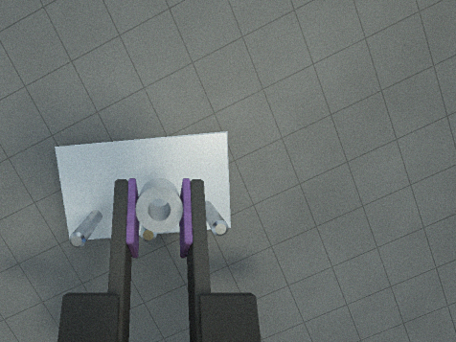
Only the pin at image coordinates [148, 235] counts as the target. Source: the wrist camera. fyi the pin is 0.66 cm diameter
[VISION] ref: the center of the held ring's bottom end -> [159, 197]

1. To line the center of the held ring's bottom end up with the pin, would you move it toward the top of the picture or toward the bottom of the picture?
down
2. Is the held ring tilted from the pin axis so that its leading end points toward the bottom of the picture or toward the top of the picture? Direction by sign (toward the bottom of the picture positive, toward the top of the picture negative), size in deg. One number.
0
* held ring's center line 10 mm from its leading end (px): [159, 203]
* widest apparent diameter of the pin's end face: 11 px
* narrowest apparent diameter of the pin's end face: 10 px
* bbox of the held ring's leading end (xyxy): [139, 177, 178, 216]
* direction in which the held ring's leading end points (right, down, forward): [0.00, -0.22, 0.98]
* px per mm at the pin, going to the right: 2.5
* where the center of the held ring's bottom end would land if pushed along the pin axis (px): [159, 195]
